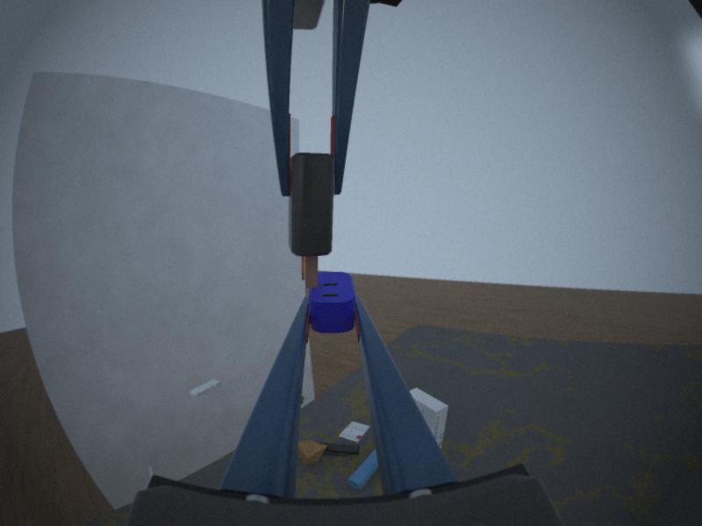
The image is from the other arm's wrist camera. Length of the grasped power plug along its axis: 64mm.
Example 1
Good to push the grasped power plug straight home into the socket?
No. Swing the grasped power plug's back end 2° left and 4° towards the camera, pivoting on its tip. Roll it 13° clockwise, as seen from its back end. Shift the grasped power plug 1.08 cm right and 0.14 cm towards the camera. Then guide it straight in.
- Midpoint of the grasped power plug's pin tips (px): [309, 283]
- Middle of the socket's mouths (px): [330, 289]
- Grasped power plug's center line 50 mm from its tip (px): [310, 184]
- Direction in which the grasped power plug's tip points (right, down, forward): [-0.04, 0.96, 0.27]
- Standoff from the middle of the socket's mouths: 0.32 cm
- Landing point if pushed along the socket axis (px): [309, 289]
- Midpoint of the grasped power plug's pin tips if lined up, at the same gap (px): [330, 284]
